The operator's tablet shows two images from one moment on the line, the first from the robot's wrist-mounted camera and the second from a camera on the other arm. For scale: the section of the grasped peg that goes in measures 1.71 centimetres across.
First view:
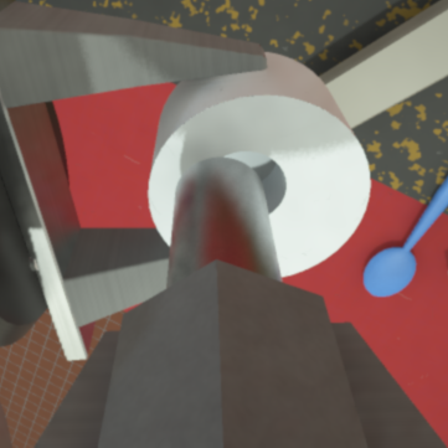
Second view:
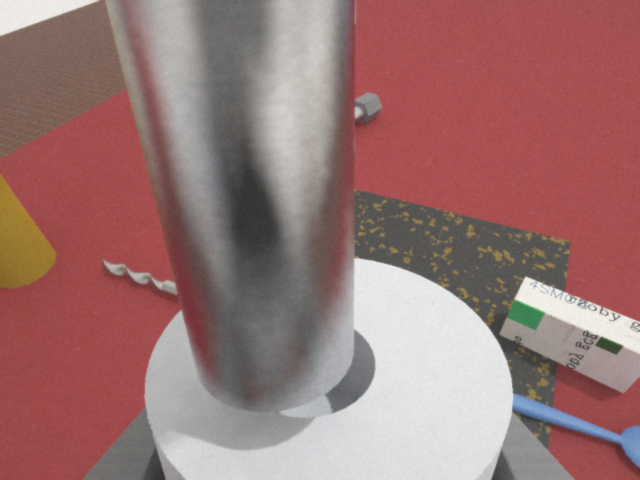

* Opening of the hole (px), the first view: (244, 188)
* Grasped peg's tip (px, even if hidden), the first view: (219, 192)
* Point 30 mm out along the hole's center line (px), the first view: (258, 294)
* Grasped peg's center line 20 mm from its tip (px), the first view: (222, 257)
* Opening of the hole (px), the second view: (307, 359)
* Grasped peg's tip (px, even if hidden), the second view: (277, 357)
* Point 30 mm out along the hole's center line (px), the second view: (302, 122)
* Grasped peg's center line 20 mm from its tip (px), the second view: (257, 188)
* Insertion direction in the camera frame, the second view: [0.00, 0.88, 0.48]
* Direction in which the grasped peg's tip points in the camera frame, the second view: [0.04, 0.88, 0.47]
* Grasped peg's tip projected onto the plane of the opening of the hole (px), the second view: (279, 390)
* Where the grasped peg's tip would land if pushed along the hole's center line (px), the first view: (218, 177)
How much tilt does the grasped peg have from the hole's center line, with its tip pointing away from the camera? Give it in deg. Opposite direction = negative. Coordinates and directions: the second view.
0
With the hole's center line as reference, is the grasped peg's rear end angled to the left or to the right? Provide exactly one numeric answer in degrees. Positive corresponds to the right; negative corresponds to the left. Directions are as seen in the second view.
-2
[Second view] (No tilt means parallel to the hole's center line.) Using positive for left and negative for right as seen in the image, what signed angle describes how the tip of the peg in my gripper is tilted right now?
-2°
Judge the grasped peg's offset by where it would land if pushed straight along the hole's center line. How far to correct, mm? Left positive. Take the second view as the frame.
-3.6 mm
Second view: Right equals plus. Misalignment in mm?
-3.6 mm
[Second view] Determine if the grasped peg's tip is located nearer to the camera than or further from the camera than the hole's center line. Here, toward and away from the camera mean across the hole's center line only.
Nearer
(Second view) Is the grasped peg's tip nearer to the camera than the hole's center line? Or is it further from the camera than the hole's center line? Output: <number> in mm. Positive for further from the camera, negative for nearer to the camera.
-4.8
